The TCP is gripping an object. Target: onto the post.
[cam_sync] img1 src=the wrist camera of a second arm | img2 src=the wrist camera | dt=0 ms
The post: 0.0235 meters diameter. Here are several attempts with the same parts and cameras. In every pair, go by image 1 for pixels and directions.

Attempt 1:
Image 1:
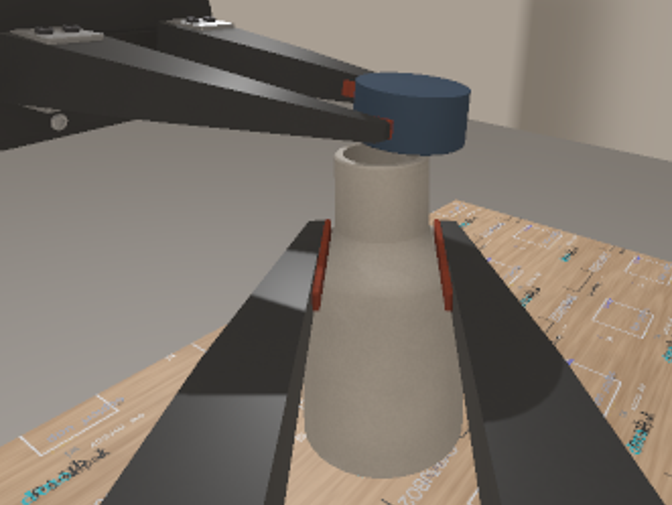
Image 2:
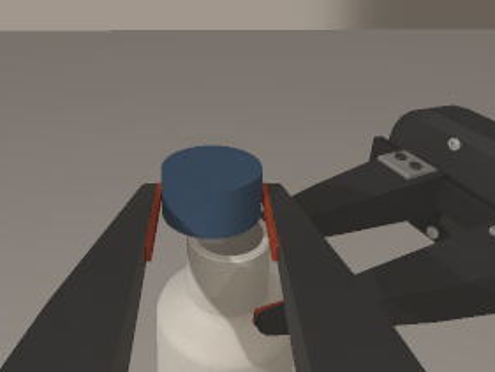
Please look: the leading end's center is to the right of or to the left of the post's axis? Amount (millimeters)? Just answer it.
Right, 7 mm

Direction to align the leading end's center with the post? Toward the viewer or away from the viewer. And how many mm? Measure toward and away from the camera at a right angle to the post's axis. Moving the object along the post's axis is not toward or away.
Toward, 2 mm

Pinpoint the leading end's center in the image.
[407, 137]

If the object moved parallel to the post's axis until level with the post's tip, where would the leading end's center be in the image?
[407, 150]

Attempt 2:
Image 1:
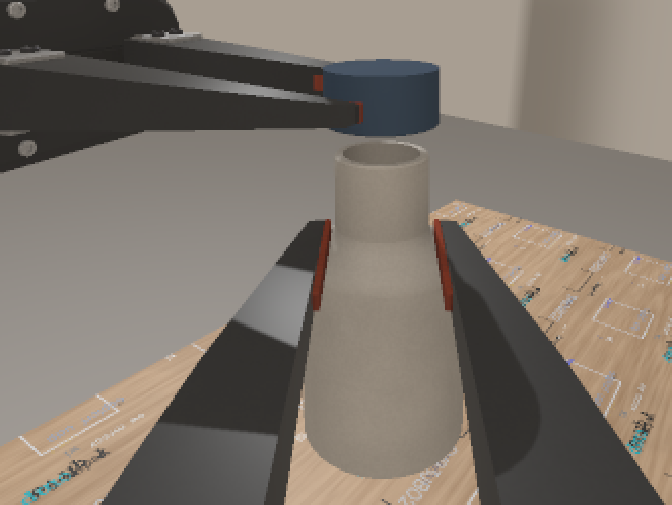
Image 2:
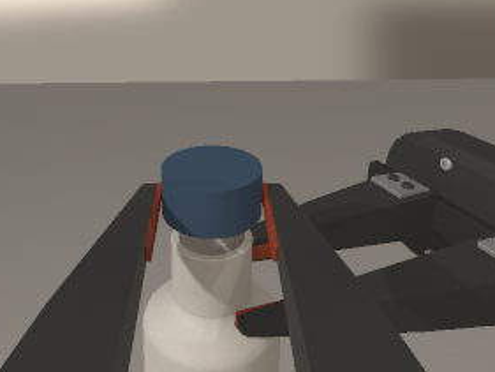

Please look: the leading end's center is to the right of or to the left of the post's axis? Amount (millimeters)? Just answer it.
0 mm

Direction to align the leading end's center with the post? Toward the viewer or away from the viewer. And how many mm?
0 mm

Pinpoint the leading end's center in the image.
[381, 122]

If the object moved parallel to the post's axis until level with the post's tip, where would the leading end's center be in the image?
[381, 152]

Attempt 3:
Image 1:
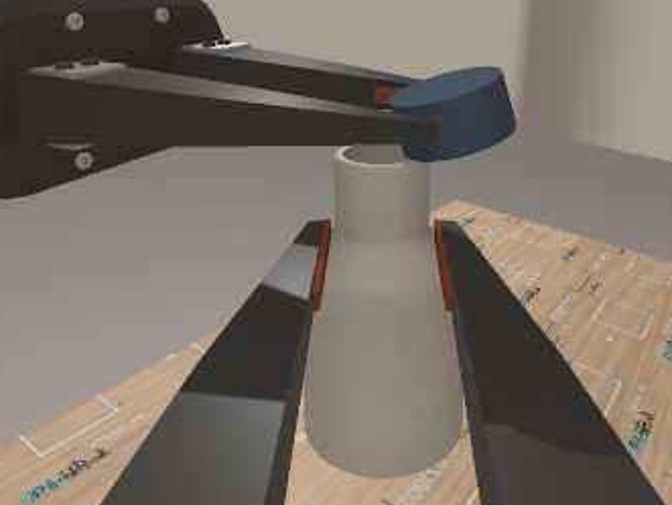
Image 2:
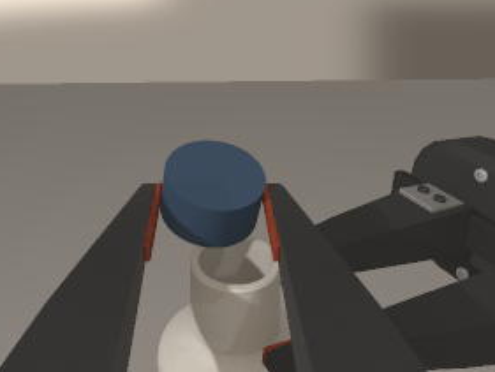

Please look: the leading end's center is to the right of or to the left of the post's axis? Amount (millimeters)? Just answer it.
Right, 19 mm

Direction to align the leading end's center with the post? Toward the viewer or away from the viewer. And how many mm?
0 mm

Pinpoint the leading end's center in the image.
[459, 138]

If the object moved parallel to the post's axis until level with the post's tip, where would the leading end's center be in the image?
[459, 154]

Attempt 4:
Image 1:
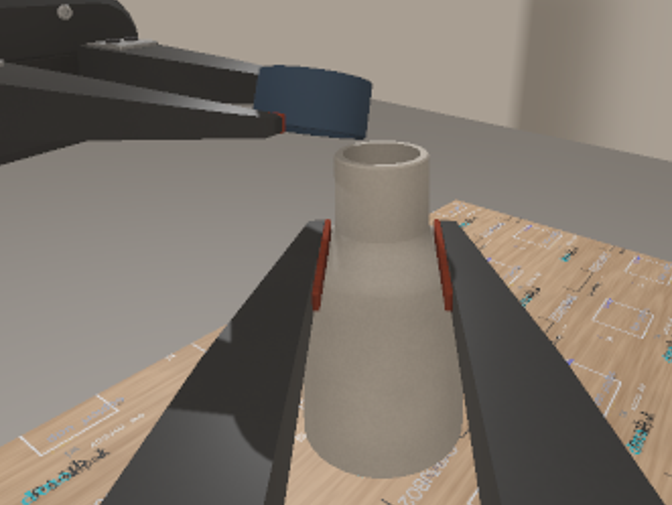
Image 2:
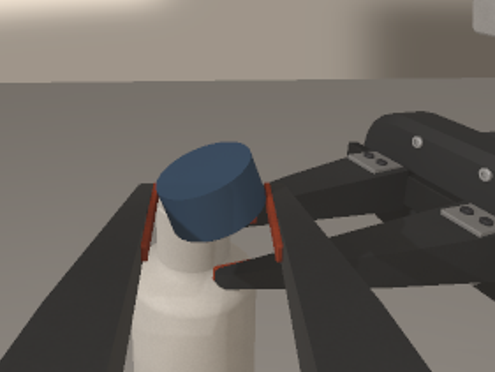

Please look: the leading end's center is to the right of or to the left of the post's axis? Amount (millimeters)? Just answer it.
Left, 18 mm

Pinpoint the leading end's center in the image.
[308, 132]

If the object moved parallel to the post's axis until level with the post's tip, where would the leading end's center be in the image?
[309, 153]

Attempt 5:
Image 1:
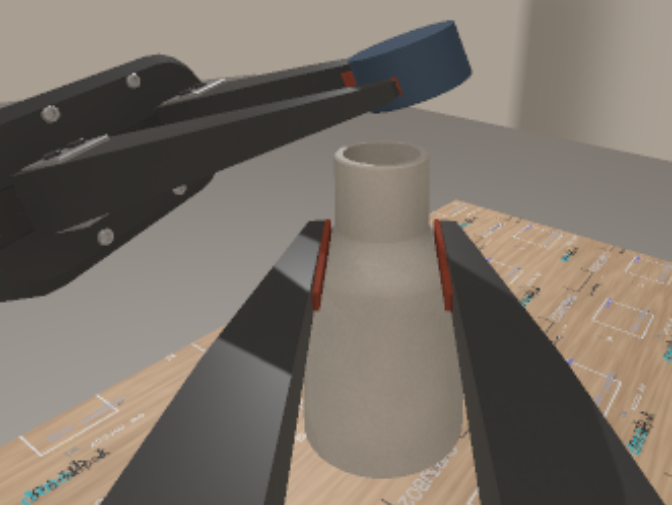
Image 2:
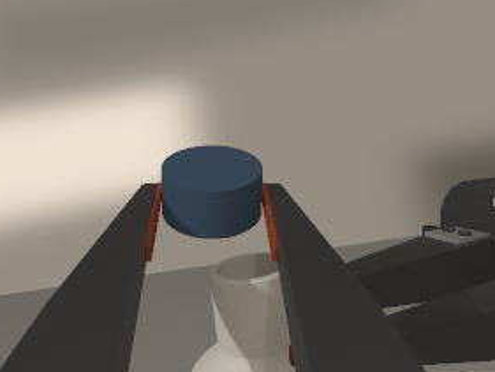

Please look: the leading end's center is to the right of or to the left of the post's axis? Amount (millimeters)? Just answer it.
Right, 9 mm

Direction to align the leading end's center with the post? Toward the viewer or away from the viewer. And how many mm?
Toward, 6 mm

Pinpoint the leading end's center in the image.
[419, 91]

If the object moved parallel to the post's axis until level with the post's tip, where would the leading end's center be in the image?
[419, 146]

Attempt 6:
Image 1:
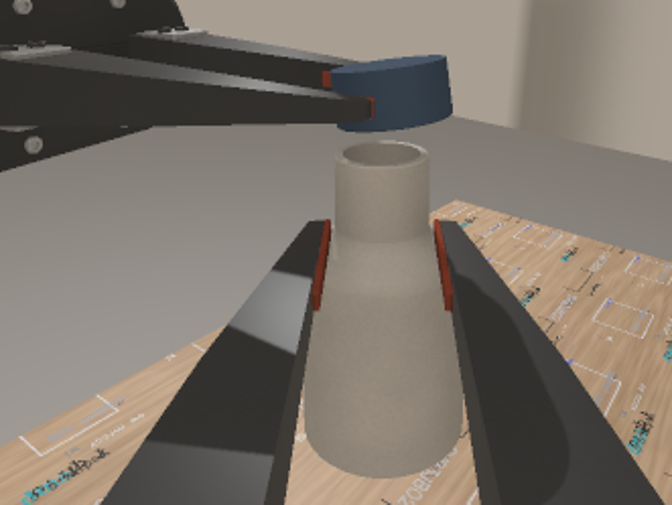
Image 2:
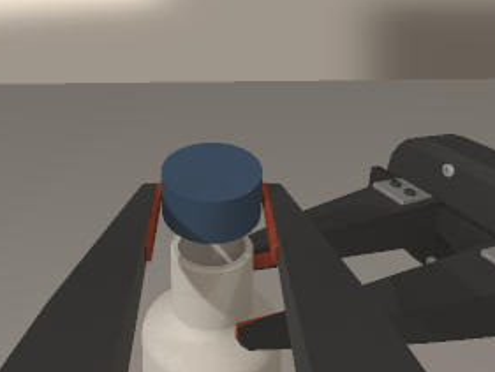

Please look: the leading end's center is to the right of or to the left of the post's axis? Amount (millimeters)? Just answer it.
Right, 3 mm

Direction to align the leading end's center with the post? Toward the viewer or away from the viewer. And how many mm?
Away, 2 mm

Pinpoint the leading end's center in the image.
[395, 119]

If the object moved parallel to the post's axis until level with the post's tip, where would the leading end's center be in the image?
[395, 154]
